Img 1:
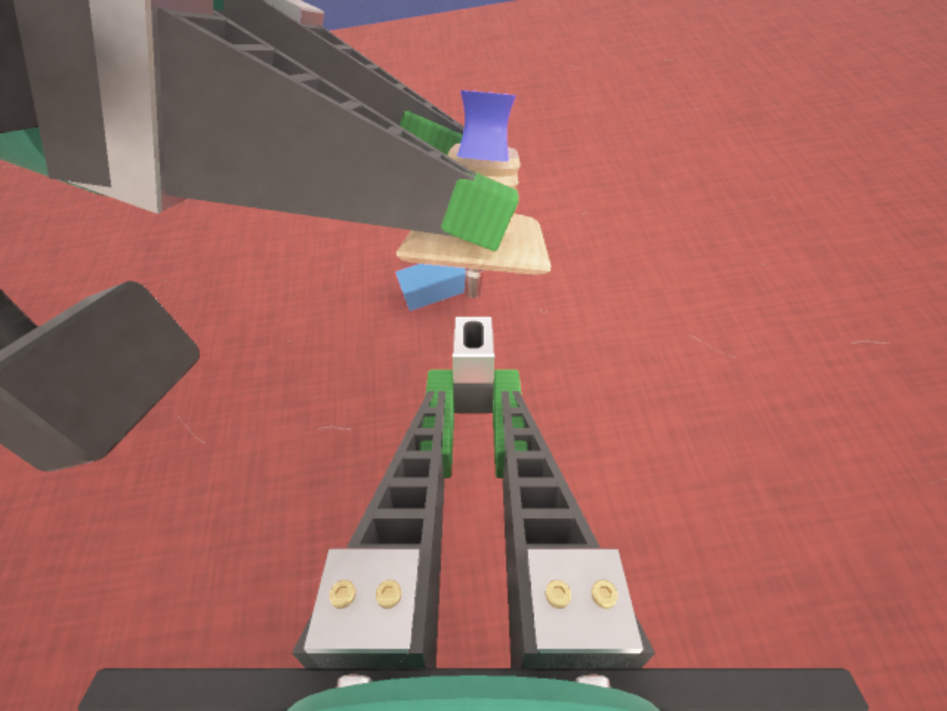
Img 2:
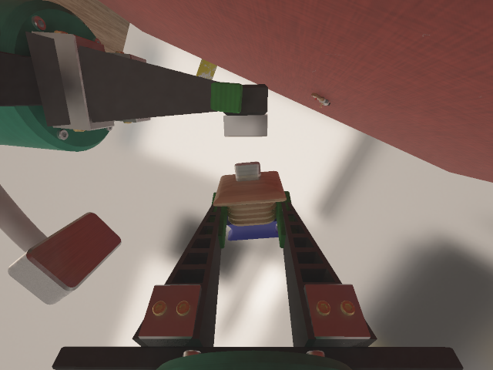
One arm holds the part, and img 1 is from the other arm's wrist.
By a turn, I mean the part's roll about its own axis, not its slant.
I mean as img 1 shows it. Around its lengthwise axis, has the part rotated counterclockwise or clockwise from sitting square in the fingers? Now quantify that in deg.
0°
